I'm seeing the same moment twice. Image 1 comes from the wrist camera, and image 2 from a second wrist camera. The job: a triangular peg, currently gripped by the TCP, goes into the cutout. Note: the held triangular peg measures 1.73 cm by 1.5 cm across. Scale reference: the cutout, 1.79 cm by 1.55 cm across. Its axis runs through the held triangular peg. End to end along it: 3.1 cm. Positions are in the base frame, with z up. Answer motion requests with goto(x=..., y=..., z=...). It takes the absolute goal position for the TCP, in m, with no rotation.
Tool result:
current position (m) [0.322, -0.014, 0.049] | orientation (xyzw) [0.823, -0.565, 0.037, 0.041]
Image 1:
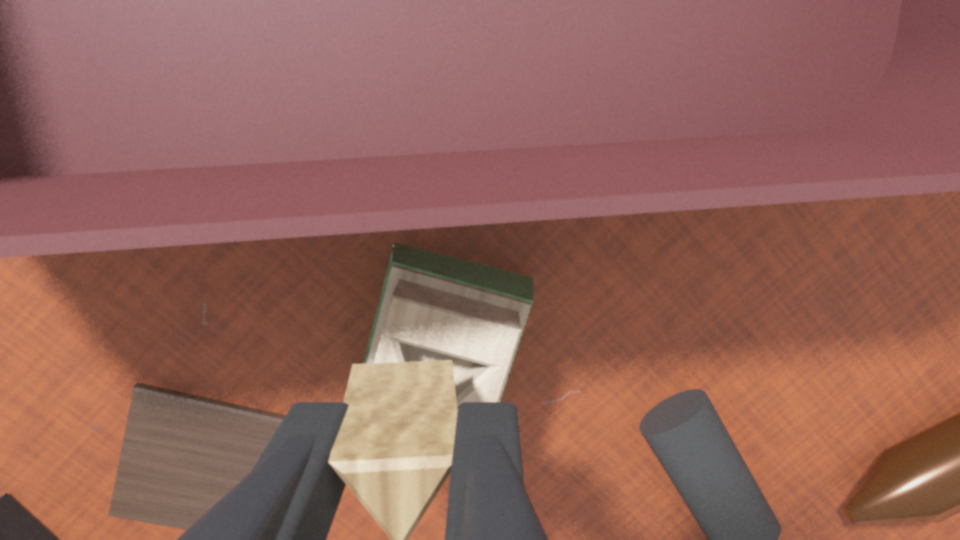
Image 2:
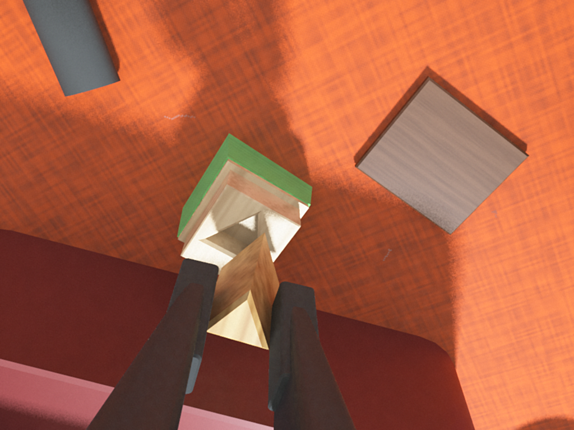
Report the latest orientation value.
[0.823, -0.565, 0.037, 0.041]
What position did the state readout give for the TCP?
[0.322, -0.014, 0.049]
